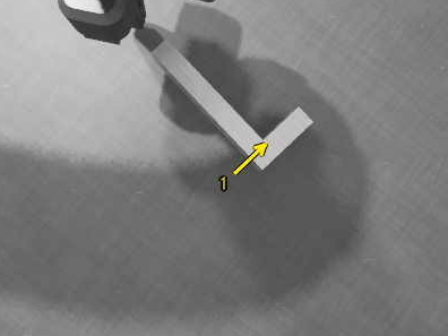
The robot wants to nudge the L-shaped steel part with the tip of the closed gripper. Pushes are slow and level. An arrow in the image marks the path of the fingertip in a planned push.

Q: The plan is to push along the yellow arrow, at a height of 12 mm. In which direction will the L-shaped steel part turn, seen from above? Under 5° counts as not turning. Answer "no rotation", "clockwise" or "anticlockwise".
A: anticlockwise
